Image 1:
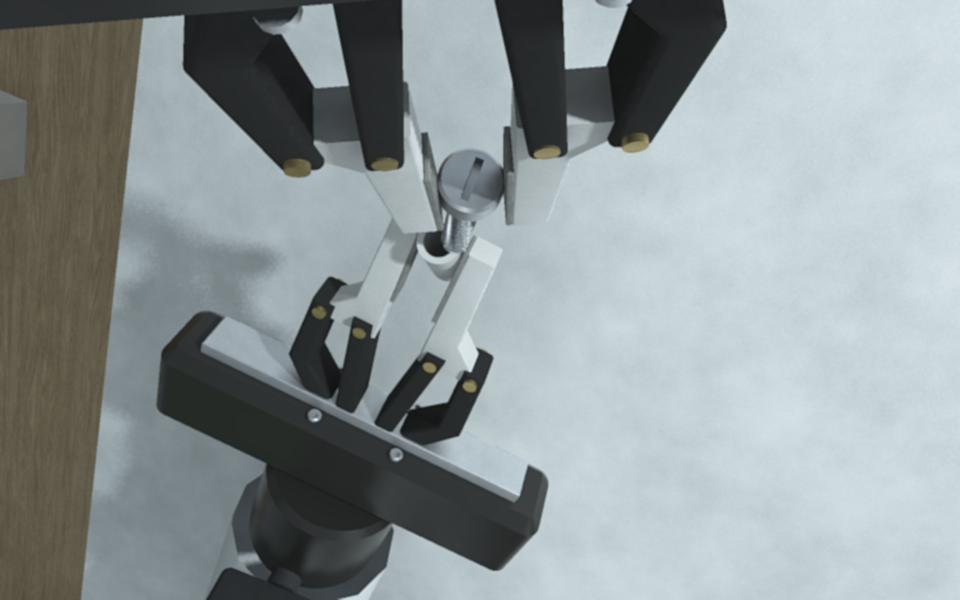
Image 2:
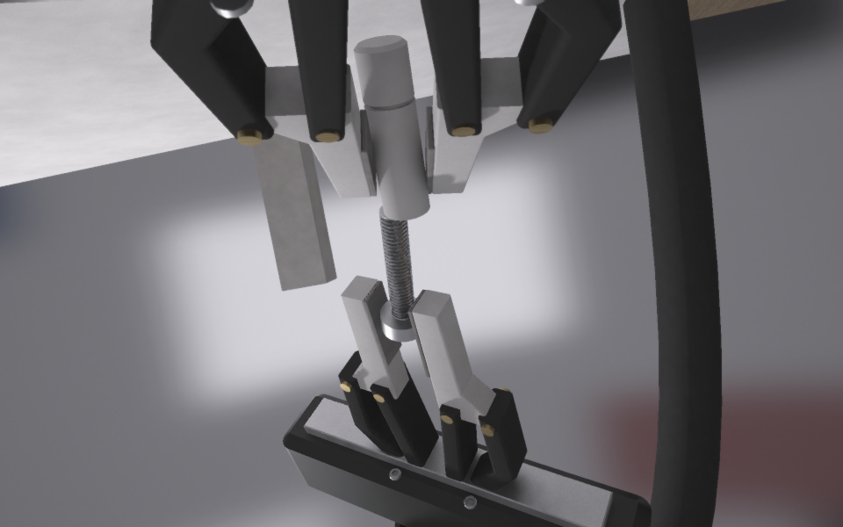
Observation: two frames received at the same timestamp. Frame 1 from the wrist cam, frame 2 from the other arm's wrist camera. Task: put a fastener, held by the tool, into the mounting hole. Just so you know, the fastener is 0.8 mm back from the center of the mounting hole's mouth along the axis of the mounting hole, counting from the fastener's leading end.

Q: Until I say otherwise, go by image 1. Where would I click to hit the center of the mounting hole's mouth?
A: (438, 242)
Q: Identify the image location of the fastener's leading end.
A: (454, 240)
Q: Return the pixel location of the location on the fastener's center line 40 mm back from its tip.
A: (468, 191)
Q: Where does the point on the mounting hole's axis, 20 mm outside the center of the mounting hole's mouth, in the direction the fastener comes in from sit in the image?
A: (432, 228)
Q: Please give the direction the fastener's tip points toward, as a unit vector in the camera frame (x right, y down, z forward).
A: [-0.11, 0.20, 0.97]
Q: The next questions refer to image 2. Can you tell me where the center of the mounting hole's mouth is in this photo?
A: (407, 209)
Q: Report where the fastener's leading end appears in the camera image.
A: (392, 209)
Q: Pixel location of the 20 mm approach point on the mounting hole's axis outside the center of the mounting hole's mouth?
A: (416, 269)
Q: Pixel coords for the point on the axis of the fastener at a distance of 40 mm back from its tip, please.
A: (403, 309)
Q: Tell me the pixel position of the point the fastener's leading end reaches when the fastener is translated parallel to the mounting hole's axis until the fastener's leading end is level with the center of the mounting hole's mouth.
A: (392, 207)
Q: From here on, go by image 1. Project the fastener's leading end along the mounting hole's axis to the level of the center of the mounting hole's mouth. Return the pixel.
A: (455, 241)
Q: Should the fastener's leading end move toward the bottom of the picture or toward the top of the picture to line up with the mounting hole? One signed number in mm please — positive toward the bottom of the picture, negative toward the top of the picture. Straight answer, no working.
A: 0
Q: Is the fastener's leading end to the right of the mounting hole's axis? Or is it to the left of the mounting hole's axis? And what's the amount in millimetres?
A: right, 5 mm
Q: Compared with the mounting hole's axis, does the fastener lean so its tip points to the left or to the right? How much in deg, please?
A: left, 7.7°
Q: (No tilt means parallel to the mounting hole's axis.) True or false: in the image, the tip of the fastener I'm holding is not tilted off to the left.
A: False
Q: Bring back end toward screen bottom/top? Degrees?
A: Toward screen bottom, 6.4°
